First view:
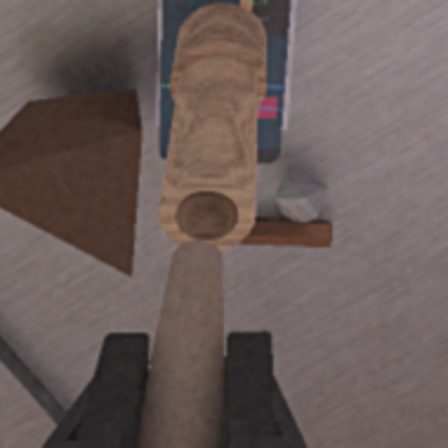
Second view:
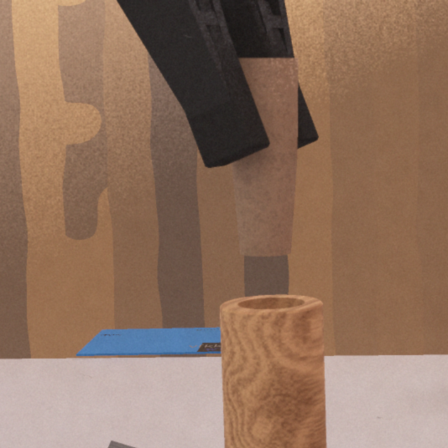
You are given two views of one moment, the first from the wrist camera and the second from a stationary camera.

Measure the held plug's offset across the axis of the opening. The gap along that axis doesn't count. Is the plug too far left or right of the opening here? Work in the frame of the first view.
left
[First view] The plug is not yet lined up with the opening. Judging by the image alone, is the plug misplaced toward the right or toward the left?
Toward the left
